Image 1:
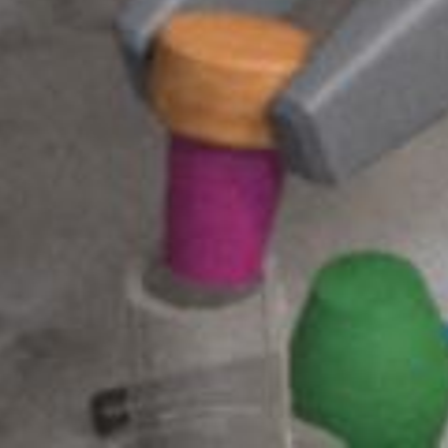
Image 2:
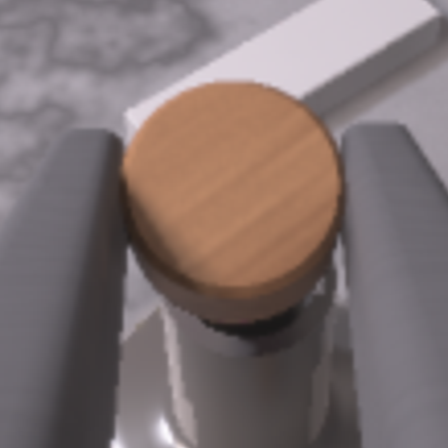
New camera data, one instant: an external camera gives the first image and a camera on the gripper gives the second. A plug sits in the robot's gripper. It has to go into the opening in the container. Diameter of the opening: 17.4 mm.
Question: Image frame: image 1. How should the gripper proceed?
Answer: Tilt the plug's rear end 11 degrees to the left and 11 degrees nearer to the camera, pivoting on its lower end. Shift the plug 1.3 mm to the left and 1.1 mm further from the camera. Then guide it straight in.
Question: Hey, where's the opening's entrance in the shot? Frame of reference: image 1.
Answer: [202, 276]
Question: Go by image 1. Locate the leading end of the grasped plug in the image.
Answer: [211, 267]
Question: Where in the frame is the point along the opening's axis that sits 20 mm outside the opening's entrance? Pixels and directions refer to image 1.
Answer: [196, 151]
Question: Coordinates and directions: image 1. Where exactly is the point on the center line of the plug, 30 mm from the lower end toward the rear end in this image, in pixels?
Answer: [240, 62]
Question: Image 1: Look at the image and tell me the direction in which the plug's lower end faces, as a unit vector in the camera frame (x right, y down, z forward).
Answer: [-0.13, 0.98, 0.13]
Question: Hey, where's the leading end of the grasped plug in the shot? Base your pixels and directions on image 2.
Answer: [234, 269]
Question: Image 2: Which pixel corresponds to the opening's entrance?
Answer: [248, 276]
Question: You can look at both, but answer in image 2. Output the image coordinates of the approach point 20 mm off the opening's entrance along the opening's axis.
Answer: [245, 187]
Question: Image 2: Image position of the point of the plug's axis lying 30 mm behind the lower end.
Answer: [233, 194]
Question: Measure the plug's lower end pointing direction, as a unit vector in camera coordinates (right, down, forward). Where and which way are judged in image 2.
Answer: [0.00, 0.39, 0.92]
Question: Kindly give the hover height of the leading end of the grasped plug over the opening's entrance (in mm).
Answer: 2.0 mm
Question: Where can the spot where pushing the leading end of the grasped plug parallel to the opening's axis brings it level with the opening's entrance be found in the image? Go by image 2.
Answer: [234, 278]
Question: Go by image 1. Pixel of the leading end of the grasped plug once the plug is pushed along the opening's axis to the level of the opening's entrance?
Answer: [212, 280]
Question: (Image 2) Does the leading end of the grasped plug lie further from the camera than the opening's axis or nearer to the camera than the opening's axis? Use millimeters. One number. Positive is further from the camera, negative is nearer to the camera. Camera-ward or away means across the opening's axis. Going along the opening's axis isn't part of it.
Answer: -0.2
